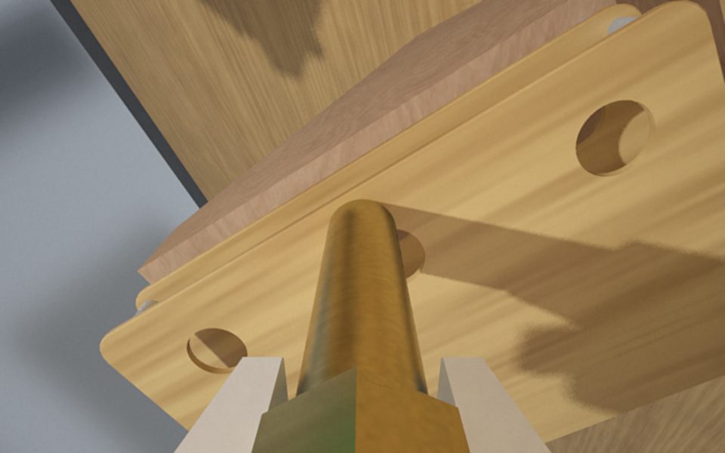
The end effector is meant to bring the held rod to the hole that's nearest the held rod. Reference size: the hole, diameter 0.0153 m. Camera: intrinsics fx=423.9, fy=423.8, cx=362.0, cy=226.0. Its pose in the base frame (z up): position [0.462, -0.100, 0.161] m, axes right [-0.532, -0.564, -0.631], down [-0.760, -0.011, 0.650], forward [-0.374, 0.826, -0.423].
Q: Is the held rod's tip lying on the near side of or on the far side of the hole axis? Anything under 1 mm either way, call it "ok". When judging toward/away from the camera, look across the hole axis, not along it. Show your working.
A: Tip at [362, 231], hole at [391, 259]
Gap along the axis ≈ 0.6 mm
Pushed straight in, it lands at [362, 230]
Its miss has a component of 30.7 px to the near side
Scale that way ≈ 3.98 px/mm
Offset = 30.7 / 3.98 = 7.7 mm
Answer: near side
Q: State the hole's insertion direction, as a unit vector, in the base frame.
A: [0.00, 0.75, -0.67]
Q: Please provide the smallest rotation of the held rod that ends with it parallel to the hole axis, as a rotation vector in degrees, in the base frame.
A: [-2, -2, -2]
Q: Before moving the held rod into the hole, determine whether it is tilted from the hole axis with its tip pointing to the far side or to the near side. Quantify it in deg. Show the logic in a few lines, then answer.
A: If it were straight, the held rod would be seen about 27° from end-on
It's seen about 23° from end-on
Its rear end leans 27 - 23 = 4° to the near side, so its tip points to the far side
Answer: 4° to the far side
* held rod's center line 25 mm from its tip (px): [362, 292]
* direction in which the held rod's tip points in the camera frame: [0.00, -0.38, 0.92]
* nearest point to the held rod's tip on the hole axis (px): [391, 260]
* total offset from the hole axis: 9.8 mm
